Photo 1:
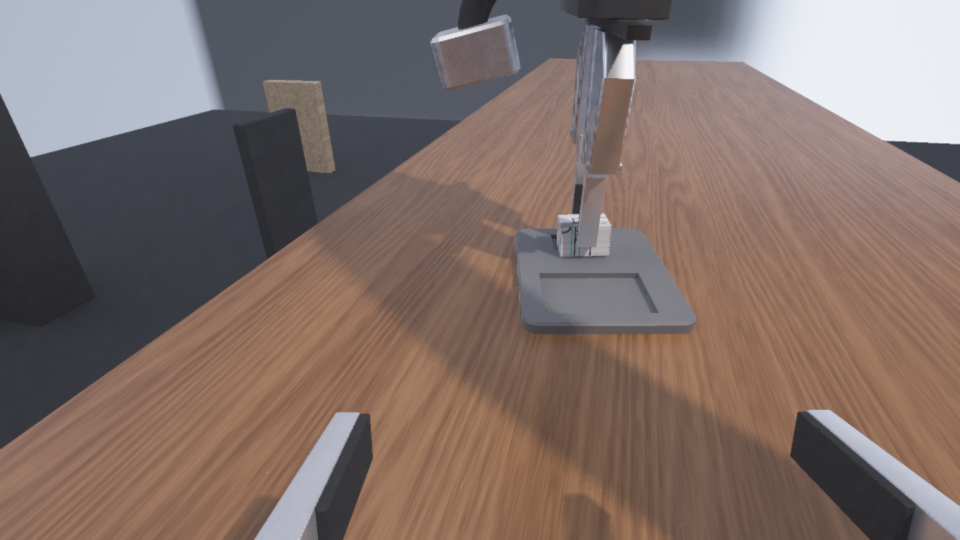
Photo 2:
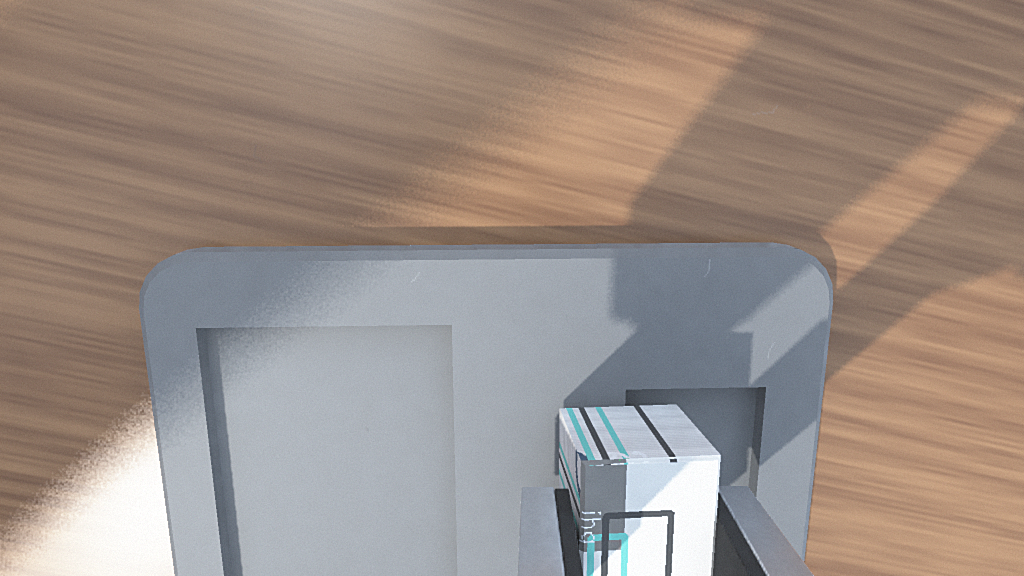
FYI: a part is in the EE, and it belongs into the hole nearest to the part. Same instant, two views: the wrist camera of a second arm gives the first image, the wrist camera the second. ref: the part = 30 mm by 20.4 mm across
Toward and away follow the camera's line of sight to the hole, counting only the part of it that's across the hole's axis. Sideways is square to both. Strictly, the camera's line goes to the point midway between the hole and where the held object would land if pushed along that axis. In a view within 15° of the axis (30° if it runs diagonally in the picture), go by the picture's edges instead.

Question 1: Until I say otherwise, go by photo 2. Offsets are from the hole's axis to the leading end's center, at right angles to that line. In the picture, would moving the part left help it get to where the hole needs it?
No
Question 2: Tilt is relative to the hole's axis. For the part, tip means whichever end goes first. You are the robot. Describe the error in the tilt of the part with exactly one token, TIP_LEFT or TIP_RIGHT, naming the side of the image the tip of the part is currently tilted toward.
TIP_LEFT
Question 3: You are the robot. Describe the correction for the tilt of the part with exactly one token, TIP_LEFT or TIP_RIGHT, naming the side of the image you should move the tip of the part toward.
TIP_RIGHT
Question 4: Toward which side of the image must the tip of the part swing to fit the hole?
Right
